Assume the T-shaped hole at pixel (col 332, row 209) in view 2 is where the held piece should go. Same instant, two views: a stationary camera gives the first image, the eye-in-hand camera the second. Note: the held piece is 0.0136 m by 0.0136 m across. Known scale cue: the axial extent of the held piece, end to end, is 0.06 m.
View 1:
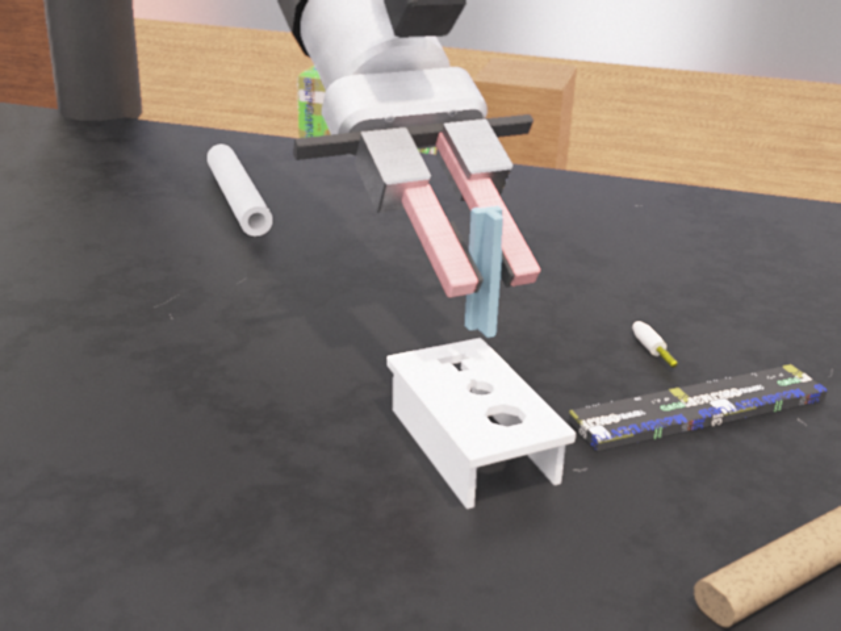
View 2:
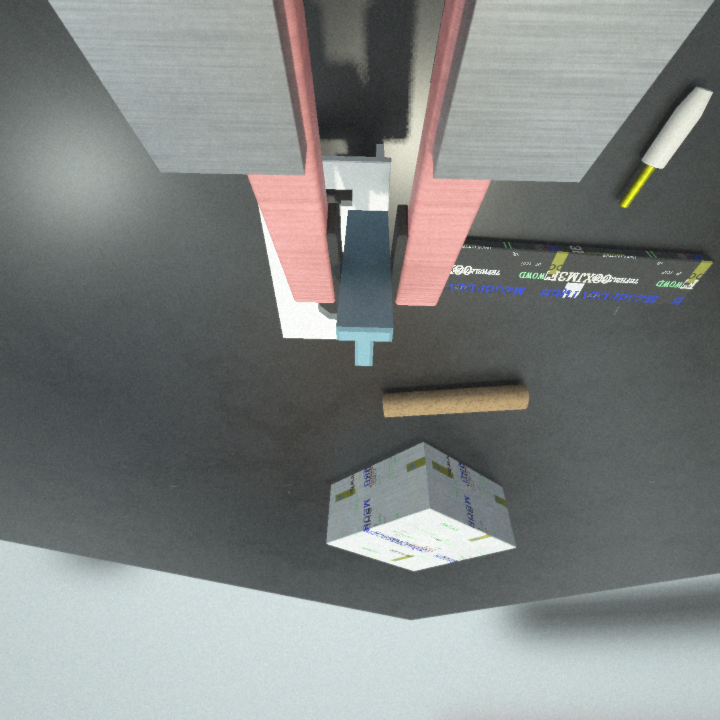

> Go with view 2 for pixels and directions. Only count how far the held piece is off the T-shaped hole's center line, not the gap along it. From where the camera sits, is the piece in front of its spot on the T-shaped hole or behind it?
in front
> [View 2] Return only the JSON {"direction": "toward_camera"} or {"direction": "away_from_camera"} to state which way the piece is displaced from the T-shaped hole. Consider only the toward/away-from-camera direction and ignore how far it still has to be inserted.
{"direction": "toward_camera"}
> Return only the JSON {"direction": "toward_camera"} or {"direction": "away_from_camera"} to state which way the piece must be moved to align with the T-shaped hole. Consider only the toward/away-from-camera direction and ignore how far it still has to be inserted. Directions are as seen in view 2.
{"direction": "away_from_camera"}
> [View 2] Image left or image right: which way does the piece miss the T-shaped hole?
Image right
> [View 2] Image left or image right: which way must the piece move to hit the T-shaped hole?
Image left
